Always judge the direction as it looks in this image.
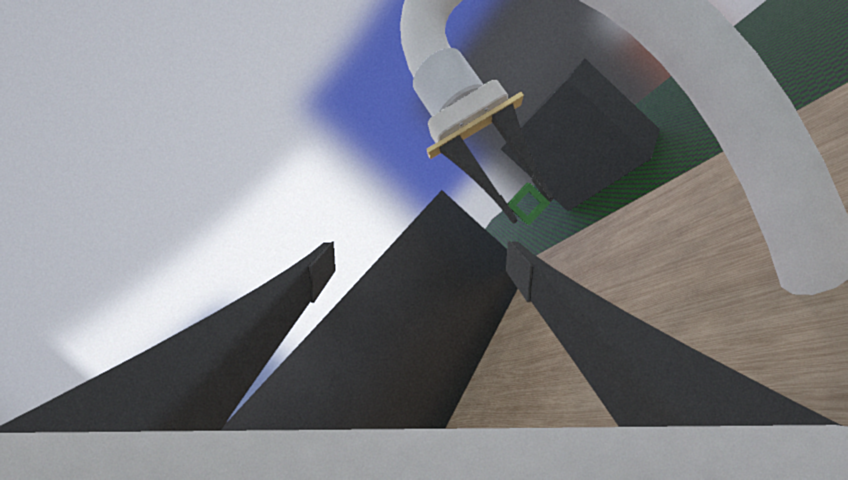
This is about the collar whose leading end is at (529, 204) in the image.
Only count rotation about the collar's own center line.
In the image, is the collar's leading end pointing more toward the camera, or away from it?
Toward
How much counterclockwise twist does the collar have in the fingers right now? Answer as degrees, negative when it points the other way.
18
